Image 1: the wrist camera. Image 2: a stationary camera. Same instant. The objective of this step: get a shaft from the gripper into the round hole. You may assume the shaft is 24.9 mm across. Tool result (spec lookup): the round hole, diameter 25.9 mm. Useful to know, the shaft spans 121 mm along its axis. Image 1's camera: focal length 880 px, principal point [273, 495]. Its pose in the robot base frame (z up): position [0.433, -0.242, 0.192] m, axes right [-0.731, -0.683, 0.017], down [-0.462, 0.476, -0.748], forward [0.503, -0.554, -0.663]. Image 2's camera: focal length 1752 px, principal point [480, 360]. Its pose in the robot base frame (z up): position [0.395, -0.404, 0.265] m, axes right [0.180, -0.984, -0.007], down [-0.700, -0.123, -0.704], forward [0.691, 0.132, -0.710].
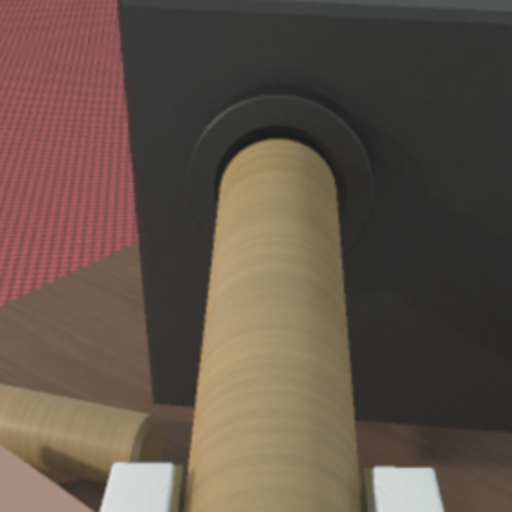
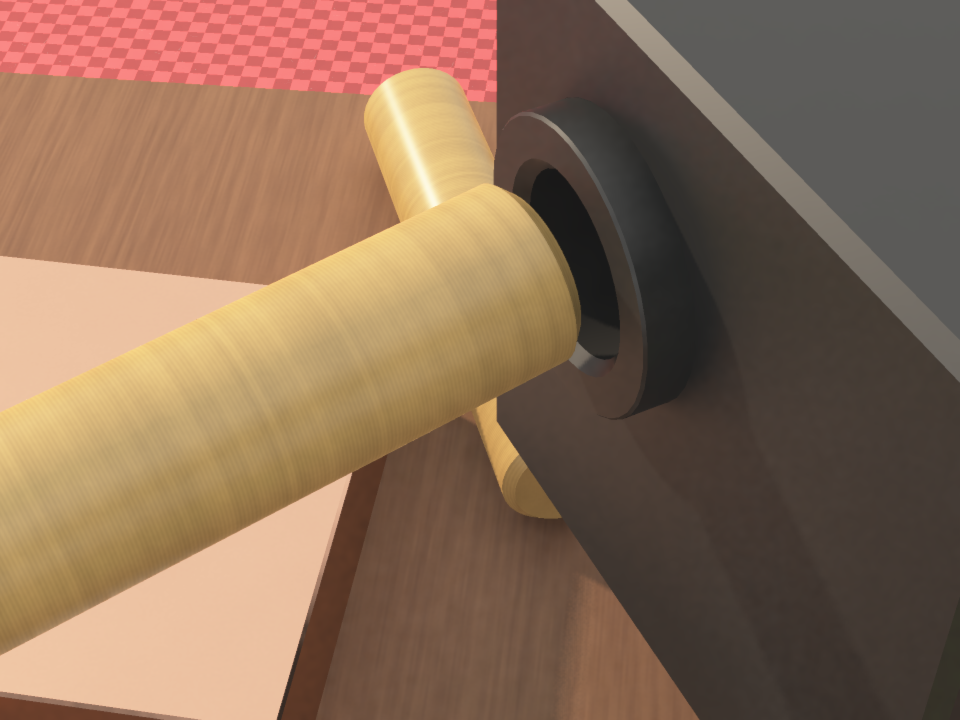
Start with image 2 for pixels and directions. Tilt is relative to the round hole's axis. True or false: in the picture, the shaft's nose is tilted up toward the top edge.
True

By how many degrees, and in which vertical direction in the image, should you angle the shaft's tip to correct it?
7° down

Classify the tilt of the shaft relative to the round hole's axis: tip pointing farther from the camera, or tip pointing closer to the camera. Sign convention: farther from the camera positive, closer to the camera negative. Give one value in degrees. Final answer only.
+1

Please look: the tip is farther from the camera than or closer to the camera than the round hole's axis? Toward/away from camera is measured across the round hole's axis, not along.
Closer

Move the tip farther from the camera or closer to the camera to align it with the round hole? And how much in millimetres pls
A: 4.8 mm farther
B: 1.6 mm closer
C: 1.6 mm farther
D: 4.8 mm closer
C

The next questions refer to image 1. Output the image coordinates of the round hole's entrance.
[279, 193]

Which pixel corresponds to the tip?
[278, 192]

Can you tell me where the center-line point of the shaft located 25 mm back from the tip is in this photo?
[277, 252]

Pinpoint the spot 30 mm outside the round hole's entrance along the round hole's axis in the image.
[263, 255]

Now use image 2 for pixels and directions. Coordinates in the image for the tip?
[534, 267]

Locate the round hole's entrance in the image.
[563, 269]

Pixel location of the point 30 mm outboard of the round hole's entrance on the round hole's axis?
[349, 342]

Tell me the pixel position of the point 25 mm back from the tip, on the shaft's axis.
[364, 351]

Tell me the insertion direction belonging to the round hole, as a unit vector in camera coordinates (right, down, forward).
[0.90, -0.32, 0.31]

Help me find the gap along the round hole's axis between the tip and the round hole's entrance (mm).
4.2

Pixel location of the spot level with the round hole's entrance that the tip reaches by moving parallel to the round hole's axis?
[564, 257]

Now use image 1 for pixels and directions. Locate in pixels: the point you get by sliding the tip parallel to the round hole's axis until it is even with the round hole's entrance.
[280, 184]

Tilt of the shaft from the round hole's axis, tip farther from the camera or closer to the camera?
Closer
